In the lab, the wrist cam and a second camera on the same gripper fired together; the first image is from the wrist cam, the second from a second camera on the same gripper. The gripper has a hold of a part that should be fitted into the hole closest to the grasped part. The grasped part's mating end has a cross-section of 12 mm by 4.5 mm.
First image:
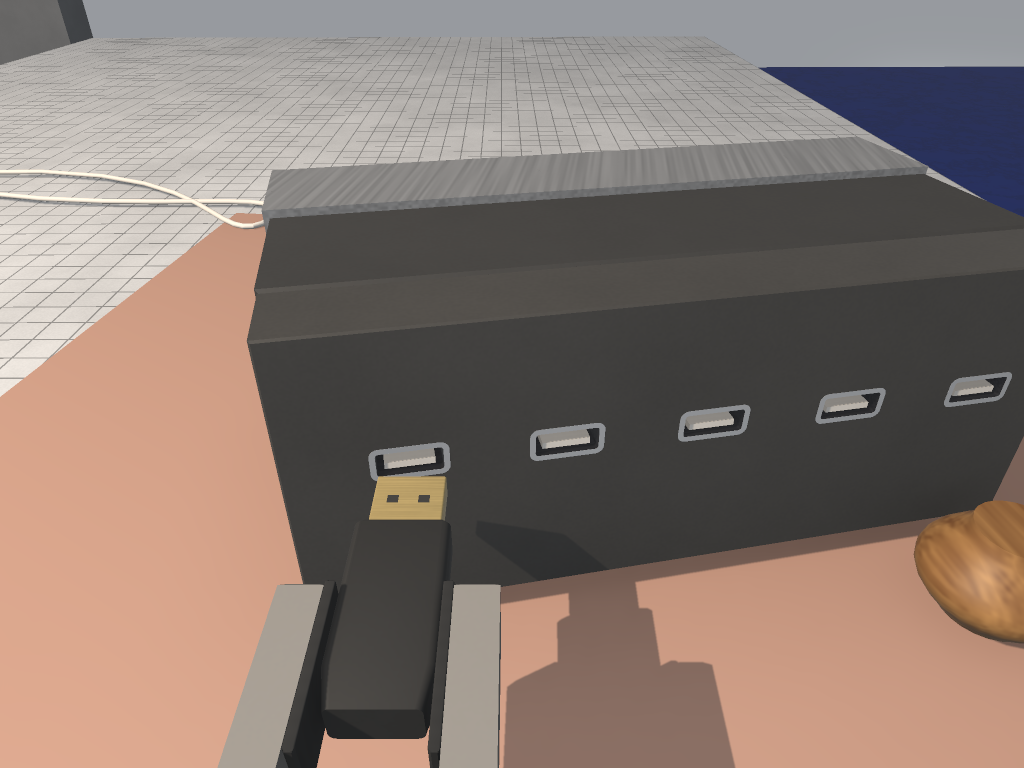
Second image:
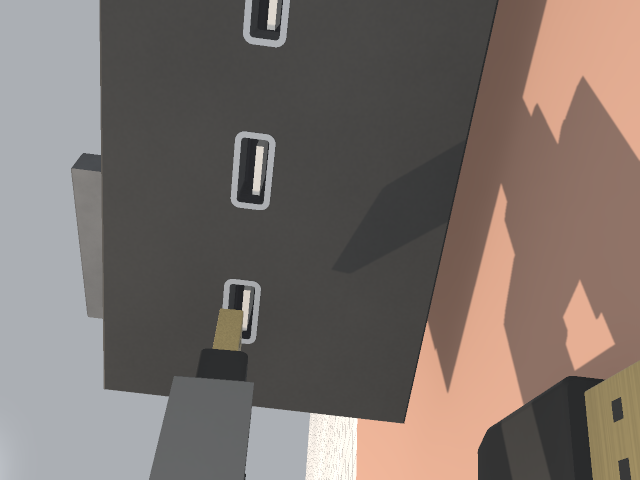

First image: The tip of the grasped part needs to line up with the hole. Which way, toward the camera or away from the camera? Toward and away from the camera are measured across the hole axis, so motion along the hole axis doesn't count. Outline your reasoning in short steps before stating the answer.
The first image: tip at (413, 485), hole at (410, 461)
The second image: tip at (230, 331), hole at (240, 312)
Let g be the gap along the axis, d the offset away from the first image's camera, and s the offset to the right in the first image
s ≈ 0.0 mm
In the first image it looks 4.1 mm out along the axis: 0.63 g + 0.78 d = 4.1
In the second image it looks -0.9 mm across the axis (right is positive): 0.99 d - 0.17 s = -0.9
Solving: g = 7.6 mm, d = -0.9 mm
Final answer: away
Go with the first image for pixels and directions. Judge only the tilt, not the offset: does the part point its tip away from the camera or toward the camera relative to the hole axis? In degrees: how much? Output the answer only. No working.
toward, 2°
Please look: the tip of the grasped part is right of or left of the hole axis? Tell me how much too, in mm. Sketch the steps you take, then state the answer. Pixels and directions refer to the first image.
Tip at (413, 485), hole at (410, 461)
Gap along the axis ≈ 7.7 mm
Pushed straight in, it lands at (409, 458)
Its miss has a component of 0.0 px left
Scale that way ≈ 5.43 px/mm
Offset = 0.0 / 5.43 = 0.0 mm
Final answer: 0.0 mm
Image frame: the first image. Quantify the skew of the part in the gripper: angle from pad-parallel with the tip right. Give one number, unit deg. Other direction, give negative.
0
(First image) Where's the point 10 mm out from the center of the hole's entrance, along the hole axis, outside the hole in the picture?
(414, 497)
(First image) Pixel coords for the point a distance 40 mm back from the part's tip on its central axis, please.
(379, 696)
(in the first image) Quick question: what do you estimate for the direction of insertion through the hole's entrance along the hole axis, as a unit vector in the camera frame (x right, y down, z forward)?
[-0.20, -0.53, 0.82]
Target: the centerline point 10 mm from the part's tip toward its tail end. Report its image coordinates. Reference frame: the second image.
(224, 369)
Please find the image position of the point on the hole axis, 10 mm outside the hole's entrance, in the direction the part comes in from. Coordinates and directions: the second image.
(233, 338)
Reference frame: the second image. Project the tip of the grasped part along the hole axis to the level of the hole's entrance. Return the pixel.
(236, 311)
